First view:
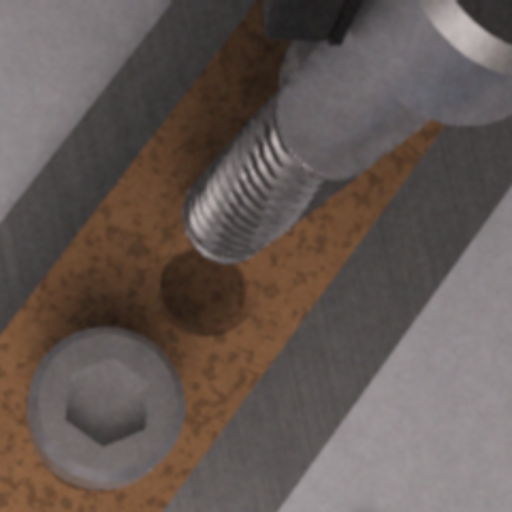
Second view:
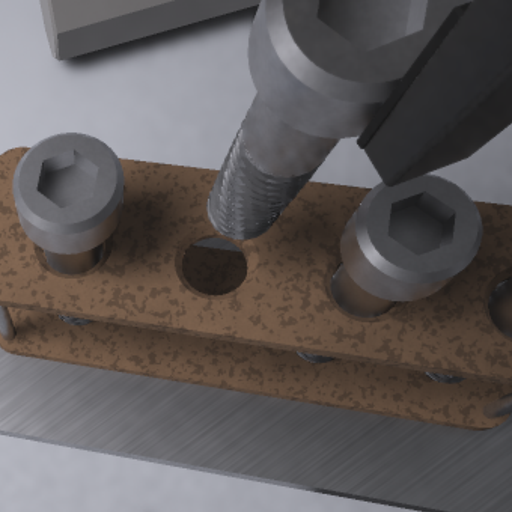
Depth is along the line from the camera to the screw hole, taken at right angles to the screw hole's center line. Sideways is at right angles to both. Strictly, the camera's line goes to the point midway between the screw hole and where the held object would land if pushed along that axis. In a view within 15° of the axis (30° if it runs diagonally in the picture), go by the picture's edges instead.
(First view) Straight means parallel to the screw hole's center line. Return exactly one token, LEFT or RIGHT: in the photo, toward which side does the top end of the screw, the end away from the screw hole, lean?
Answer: RIGHT
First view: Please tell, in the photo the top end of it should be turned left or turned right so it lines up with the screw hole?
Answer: left
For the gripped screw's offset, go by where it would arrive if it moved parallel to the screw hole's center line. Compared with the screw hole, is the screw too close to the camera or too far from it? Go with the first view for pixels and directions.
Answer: Too far
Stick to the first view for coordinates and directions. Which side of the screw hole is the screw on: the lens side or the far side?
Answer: the far side
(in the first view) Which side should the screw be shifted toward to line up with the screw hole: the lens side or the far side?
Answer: the lens side
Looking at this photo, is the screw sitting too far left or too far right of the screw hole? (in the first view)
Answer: It's sitting too far left.
